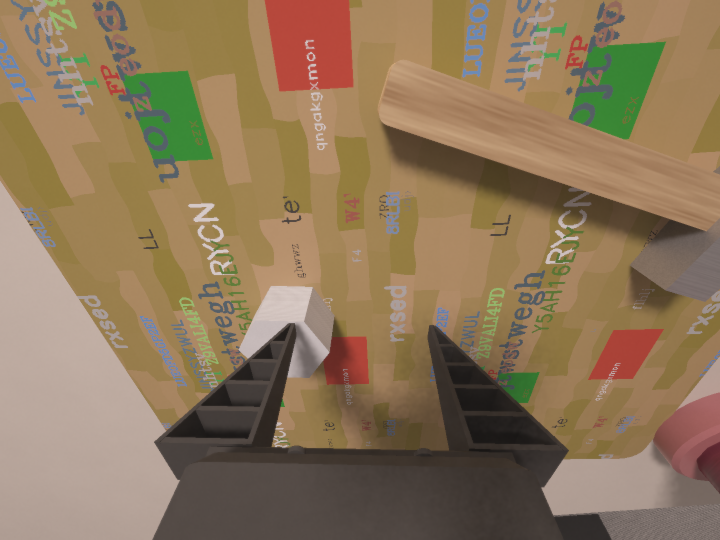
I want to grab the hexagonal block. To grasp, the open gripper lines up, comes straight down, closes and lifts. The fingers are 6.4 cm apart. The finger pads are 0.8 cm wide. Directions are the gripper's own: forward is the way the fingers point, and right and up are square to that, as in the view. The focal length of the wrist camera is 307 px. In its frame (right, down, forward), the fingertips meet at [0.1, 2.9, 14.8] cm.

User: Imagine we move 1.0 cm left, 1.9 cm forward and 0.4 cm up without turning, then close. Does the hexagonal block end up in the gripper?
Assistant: No.

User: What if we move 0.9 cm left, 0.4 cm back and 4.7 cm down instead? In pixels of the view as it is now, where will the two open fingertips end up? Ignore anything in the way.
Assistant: [286, 397] and [402, 399]

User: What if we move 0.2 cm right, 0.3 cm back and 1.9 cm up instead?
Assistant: [293, 303] and [438, 305]

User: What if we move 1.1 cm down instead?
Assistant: [298, 345] and [425, 348]
